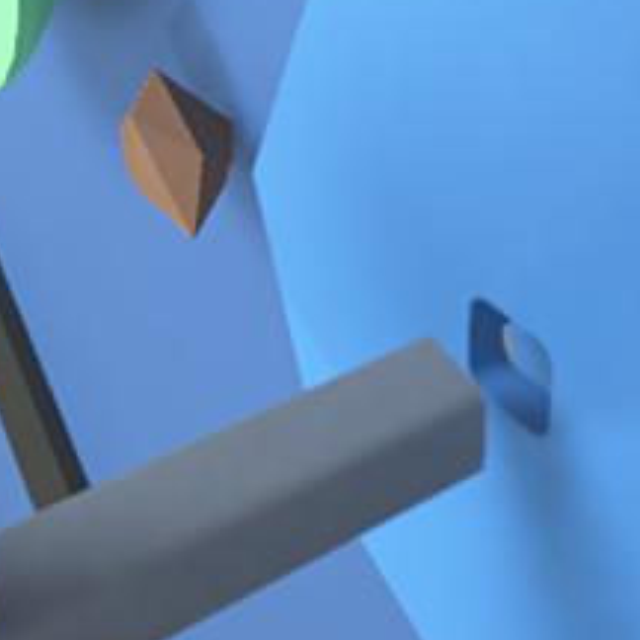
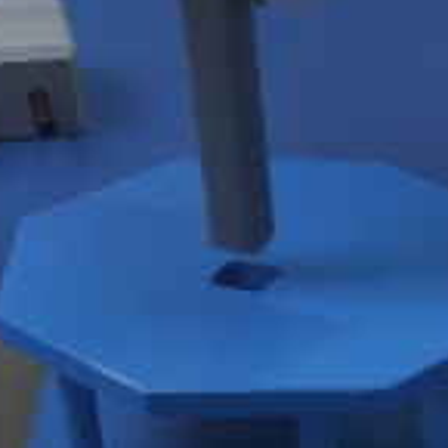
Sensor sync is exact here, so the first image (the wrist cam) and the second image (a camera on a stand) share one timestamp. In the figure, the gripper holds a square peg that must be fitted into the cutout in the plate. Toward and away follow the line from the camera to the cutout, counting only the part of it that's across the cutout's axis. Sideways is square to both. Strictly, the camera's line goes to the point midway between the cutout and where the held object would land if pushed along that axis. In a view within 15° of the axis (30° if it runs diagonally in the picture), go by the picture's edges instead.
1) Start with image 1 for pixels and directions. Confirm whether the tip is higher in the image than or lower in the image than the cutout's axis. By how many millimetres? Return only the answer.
0.1 mm lower
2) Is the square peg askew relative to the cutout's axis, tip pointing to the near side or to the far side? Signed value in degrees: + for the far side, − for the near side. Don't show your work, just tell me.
-5
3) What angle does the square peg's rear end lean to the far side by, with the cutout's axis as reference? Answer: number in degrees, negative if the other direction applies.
5
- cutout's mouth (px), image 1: [508, 365]
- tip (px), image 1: [452, 401]
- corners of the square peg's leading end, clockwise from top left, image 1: [422, 326], [486, 394], [484, 481], [422, 408]
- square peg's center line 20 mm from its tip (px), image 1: [208, 523]
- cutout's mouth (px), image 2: [245, 276]
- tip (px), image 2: [243, 237]
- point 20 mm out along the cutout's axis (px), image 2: [235, 143]
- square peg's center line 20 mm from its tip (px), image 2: [228, 109]
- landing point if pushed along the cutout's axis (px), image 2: [246, 275]
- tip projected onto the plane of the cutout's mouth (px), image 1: [509, 366]
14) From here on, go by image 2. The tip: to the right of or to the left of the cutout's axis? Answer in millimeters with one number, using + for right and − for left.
0.1
